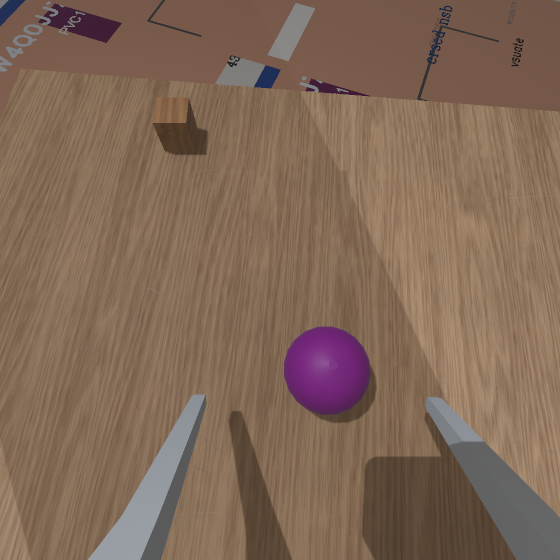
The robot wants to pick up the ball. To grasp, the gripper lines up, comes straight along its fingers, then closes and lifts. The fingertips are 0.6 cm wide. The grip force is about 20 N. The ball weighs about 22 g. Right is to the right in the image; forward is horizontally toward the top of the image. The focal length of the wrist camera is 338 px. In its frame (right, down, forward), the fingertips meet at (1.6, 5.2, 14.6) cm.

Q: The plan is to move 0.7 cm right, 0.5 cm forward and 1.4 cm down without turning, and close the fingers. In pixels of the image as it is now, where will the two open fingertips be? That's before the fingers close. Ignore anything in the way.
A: (227, 387) and (425, 389)

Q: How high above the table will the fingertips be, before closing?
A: 2.1 cm

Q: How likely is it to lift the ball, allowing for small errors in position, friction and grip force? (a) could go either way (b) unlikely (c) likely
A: c
